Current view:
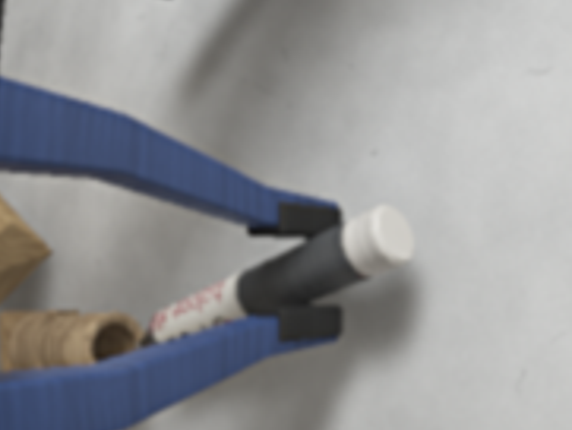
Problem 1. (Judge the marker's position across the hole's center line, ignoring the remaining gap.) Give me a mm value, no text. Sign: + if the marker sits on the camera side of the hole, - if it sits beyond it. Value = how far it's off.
-3.5
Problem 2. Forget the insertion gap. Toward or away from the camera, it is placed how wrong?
Too far away from the camera
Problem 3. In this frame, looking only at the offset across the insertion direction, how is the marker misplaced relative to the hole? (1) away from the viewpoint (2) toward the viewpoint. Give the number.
1
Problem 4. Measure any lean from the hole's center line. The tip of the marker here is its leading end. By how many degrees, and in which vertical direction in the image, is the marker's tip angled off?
13° down
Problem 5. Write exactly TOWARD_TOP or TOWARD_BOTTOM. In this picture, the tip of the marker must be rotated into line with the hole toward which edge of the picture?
TOWARD_TOP
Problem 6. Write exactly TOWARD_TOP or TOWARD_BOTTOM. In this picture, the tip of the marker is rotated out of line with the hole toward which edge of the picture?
TOWARD_BOTTOM
